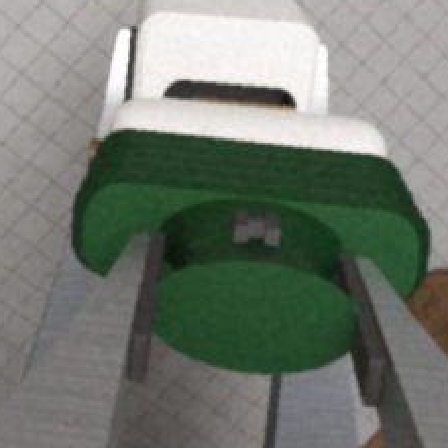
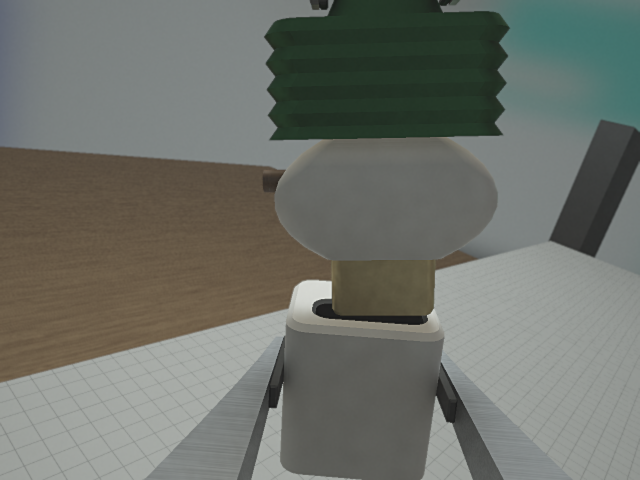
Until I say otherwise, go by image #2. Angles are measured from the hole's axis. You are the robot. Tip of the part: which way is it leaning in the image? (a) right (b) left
a
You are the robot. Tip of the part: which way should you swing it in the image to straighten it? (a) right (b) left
b
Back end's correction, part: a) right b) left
a
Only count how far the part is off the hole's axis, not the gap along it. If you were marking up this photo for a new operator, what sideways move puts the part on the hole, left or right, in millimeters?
Left, 3.3 mm
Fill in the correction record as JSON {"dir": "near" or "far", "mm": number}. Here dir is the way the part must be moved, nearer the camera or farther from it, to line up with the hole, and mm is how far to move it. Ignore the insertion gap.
{"dir": "far", "mm": 1.2}
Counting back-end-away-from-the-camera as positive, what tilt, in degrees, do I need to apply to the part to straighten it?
-3.5 degrees
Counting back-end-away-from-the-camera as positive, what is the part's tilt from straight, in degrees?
3.5 degrees
